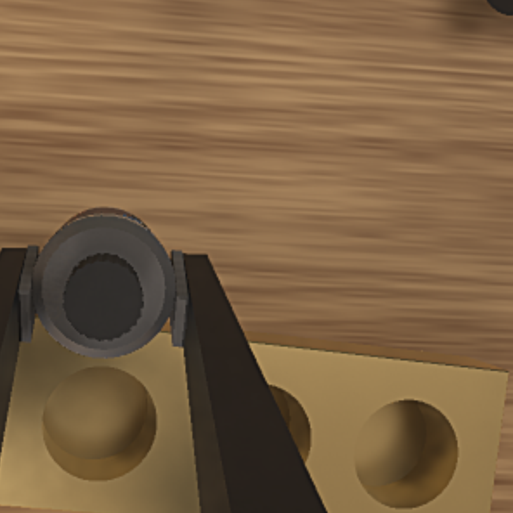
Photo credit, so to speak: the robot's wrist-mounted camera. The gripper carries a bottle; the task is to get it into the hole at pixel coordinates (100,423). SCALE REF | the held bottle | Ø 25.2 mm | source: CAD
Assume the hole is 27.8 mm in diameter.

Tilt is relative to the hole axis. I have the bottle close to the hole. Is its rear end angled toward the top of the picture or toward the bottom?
Bottom
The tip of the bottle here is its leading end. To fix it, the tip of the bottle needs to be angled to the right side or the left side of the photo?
It needs to be angled to the left side.
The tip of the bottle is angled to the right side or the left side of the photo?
It is angled to the right side.
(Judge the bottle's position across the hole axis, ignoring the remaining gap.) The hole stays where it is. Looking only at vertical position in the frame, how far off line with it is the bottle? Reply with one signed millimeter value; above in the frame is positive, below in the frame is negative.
+40 mm
